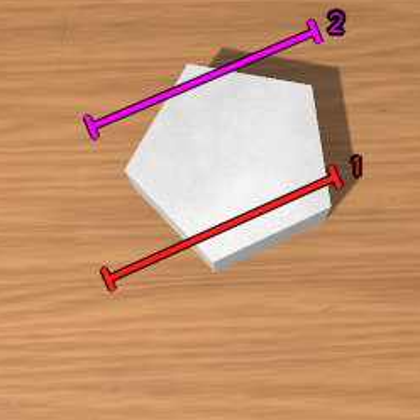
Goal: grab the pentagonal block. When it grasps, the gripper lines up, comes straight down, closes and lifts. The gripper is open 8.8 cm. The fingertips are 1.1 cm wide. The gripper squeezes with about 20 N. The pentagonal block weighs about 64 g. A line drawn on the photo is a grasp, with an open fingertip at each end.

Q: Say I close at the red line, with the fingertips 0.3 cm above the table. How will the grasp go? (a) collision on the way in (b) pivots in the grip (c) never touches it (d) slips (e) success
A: e
